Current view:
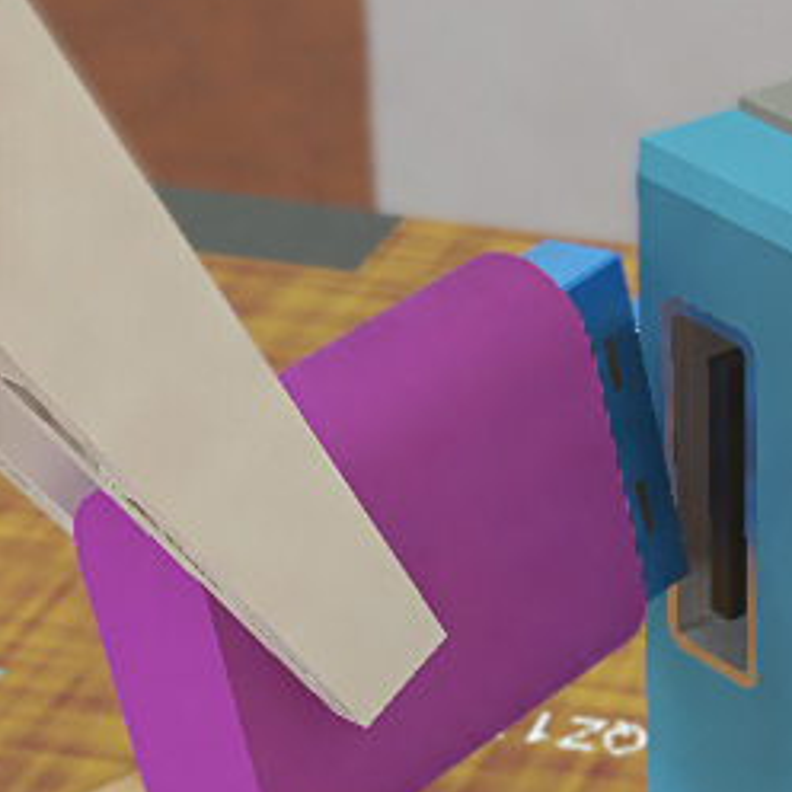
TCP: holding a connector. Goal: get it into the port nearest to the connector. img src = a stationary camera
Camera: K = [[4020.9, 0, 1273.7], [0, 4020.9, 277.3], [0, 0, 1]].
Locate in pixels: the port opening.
(710, 494)
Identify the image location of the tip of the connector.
(620, 407)
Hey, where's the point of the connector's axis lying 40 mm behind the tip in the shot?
(219, 670)
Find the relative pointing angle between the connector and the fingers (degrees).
67°
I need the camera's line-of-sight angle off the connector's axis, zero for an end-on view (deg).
53°
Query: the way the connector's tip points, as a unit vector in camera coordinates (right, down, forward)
[0.56, -0.42, 0.72]
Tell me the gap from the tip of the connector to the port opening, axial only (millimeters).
3.3 mm
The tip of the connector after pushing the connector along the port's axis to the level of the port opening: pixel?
(656, 394)
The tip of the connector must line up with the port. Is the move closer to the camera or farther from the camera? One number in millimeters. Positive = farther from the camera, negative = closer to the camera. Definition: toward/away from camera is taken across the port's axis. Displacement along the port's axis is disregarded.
-1.9
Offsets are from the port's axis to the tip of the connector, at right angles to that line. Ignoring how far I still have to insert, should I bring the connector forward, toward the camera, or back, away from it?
I should bring it forward.
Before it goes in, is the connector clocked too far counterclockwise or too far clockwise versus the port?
counterclockwise
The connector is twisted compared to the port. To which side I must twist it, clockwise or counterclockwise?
Clockwise
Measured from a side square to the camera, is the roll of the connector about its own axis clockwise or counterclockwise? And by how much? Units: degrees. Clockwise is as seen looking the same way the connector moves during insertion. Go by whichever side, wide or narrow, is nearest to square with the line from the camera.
Clockwise, 32°
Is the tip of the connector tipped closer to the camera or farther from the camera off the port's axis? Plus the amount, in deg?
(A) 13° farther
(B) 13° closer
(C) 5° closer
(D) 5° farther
D
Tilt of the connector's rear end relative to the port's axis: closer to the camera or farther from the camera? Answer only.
Closer
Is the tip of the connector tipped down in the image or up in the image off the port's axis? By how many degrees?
Up, 10°
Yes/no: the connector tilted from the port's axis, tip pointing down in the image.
No
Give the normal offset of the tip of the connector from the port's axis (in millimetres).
8.7 mm
